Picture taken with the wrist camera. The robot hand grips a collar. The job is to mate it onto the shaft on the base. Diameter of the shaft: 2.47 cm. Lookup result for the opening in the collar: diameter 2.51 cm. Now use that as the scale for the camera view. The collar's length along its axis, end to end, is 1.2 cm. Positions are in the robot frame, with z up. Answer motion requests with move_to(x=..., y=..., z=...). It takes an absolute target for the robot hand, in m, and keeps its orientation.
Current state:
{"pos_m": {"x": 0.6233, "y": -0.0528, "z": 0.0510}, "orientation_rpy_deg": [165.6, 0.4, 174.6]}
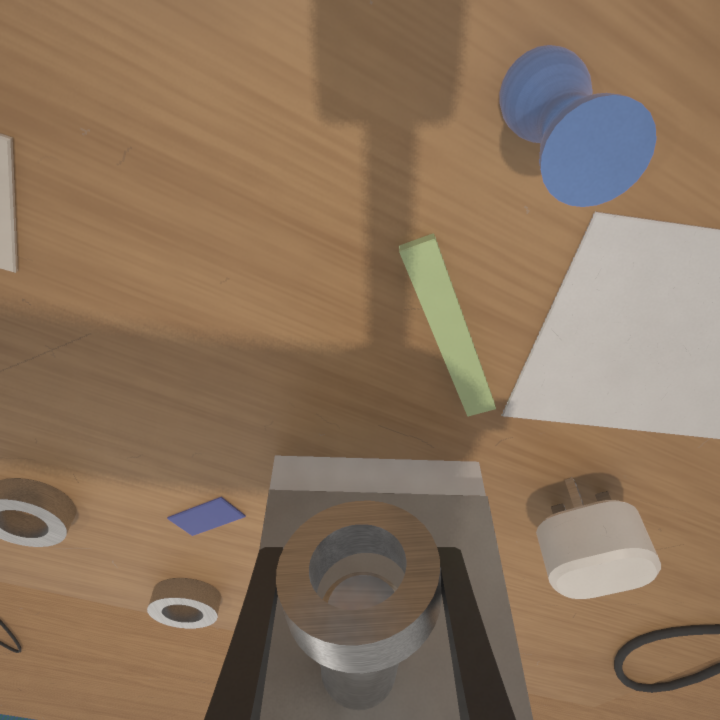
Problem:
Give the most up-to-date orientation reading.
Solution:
[165.6, 0.4, 174.6]

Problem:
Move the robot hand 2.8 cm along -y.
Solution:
move_to(x=0.6233, y=-0.0808, z=0.0510)
